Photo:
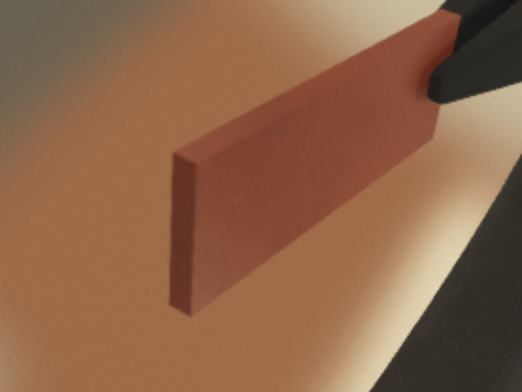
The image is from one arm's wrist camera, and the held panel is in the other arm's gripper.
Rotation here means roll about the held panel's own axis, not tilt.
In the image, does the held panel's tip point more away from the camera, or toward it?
toward
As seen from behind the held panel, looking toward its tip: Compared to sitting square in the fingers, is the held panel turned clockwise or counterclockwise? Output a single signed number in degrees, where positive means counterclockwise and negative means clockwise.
4
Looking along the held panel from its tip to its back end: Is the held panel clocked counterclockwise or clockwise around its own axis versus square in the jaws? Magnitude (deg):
clockwise, 4°
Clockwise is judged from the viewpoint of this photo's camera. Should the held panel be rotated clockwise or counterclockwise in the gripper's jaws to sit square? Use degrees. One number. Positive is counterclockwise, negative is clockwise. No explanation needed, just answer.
4
